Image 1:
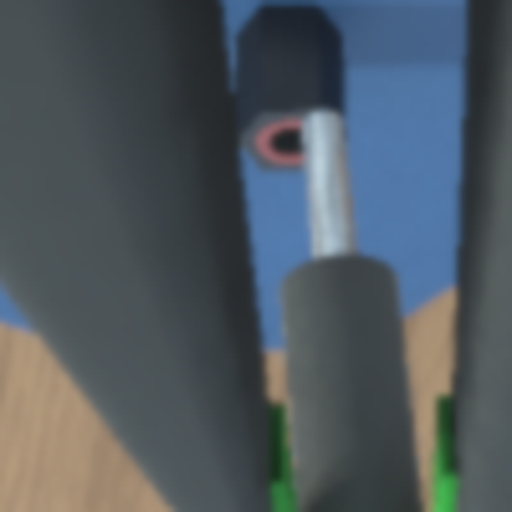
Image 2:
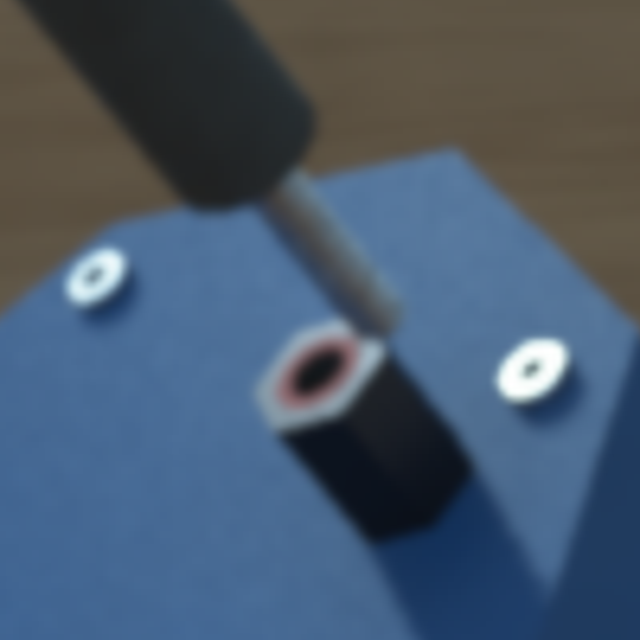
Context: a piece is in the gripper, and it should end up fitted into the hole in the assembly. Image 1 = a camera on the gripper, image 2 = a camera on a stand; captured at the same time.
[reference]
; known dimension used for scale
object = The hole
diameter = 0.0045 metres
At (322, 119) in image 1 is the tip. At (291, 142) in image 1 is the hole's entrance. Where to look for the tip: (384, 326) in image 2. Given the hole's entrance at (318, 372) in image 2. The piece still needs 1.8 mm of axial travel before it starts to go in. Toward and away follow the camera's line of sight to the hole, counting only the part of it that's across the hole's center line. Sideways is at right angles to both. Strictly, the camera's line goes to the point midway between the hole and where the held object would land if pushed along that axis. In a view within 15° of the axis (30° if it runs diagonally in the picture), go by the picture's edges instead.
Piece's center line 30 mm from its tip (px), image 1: (350, 406)
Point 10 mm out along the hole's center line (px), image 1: (293, 231)
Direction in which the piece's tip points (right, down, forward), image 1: [-0.07, -0.94, 0.34]
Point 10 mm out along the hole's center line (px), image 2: (240, 275)
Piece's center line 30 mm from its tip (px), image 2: (148, 28)
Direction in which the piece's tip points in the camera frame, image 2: [0.48, 0.61, 0.63]
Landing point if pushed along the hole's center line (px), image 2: (398, 343)
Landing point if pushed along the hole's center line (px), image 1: (322, 103)
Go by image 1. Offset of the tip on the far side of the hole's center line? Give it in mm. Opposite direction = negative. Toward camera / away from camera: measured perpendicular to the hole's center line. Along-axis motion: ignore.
-5.6
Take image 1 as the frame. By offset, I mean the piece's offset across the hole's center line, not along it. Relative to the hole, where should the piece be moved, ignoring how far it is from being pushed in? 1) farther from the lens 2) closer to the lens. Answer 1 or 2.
1
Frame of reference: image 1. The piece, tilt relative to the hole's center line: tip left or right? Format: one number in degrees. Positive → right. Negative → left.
-3
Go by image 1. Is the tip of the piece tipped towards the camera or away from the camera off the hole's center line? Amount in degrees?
0 deg
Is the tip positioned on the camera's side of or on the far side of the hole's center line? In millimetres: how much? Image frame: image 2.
Camera's side, 3.3 mm
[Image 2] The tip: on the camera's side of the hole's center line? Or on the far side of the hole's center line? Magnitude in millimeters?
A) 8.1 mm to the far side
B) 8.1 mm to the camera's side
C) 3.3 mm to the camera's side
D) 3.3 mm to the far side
C
